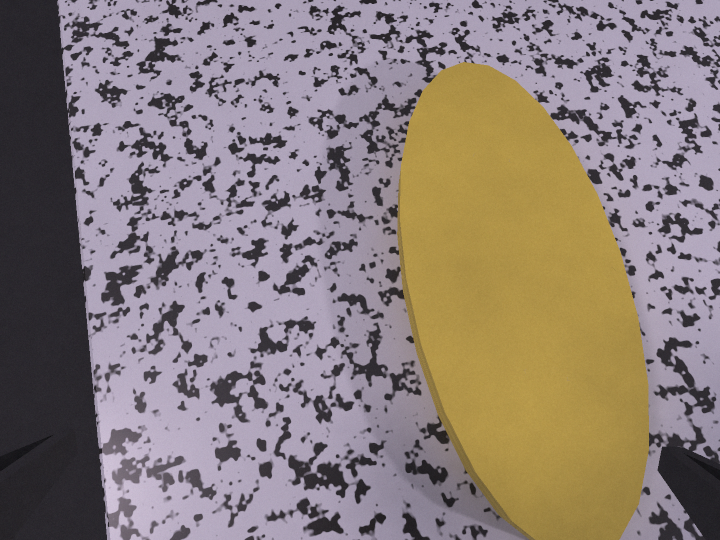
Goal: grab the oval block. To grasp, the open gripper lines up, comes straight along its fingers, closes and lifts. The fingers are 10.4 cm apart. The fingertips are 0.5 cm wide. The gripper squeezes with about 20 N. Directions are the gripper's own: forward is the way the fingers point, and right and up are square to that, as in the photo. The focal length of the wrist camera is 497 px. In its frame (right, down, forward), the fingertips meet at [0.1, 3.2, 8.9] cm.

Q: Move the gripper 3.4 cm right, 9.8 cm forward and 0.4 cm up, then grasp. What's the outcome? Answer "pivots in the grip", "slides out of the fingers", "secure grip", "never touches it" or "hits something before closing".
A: hits something before closing

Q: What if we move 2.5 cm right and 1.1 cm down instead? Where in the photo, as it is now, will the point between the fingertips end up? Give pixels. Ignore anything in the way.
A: [498, 505]

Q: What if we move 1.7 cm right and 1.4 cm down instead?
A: [454, 519]

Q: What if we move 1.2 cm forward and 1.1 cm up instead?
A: [366, 366]

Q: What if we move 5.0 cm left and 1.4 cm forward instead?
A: [124, 401]

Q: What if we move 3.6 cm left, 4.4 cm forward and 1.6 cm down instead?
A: [236, 401]

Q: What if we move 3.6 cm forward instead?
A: [366, 362]

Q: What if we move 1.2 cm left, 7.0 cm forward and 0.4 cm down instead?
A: [331, 326]
